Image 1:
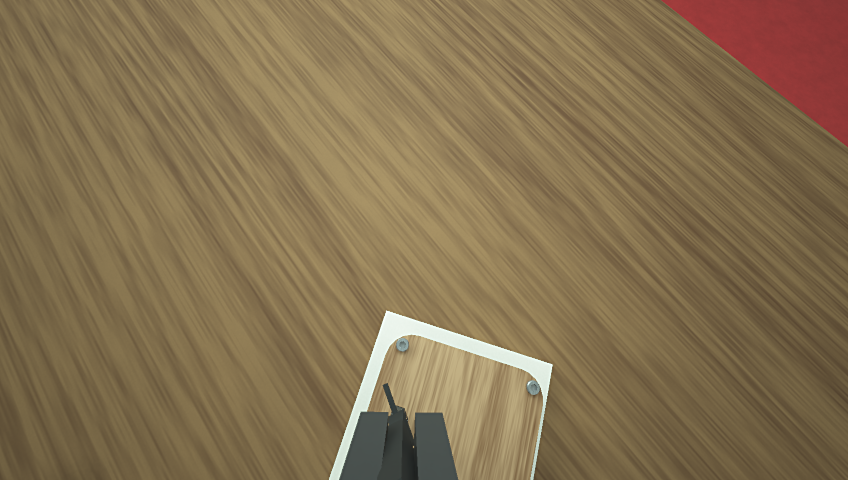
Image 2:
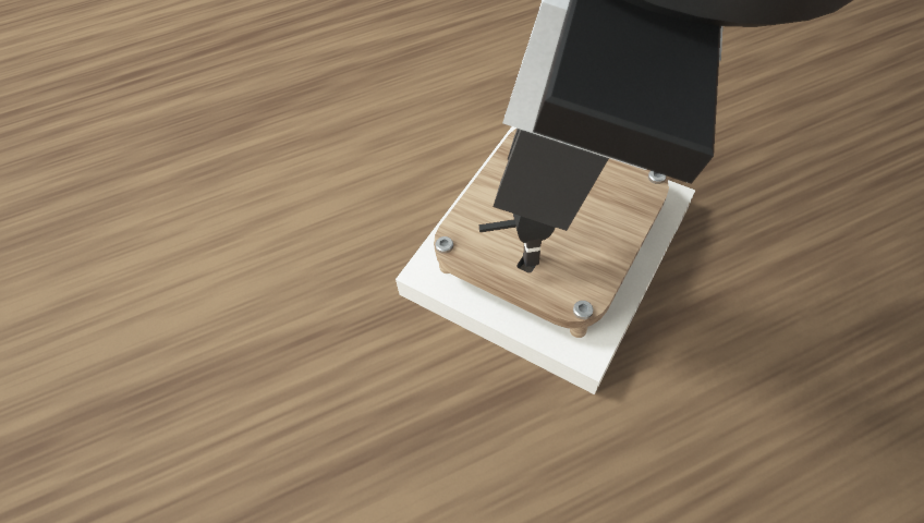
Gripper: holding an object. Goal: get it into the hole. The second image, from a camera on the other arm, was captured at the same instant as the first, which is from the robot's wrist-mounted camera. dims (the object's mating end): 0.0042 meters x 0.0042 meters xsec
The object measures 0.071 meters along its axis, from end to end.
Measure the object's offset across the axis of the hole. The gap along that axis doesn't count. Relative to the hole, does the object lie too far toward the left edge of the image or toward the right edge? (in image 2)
It lies too far toward the right edge.

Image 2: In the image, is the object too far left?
No

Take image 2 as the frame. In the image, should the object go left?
Yes

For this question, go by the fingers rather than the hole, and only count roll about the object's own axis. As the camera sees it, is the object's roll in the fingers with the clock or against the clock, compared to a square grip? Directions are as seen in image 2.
against the clock

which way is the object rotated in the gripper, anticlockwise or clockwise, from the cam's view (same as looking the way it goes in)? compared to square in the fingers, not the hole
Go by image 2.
anticlockwise

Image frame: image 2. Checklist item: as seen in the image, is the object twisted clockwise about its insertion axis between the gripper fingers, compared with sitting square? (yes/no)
No

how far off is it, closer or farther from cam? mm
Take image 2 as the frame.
farther, 1.4 mm
